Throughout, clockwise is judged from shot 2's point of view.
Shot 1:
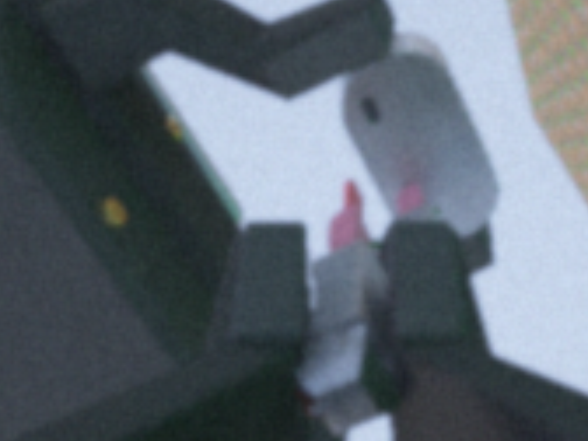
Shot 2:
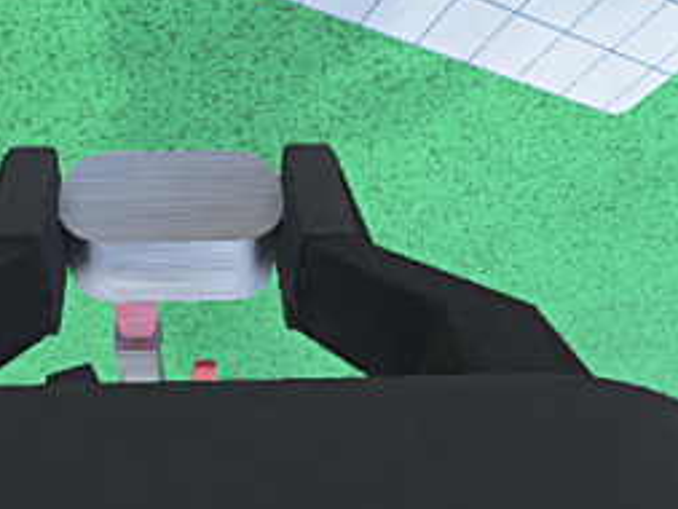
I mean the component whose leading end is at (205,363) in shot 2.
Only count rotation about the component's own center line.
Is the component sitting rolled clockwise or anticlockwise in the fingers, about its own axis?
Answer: Clockwise

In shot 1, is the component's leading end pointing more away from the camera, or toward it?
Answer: Away

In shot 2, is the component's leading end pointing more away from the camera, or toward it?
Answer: Toward
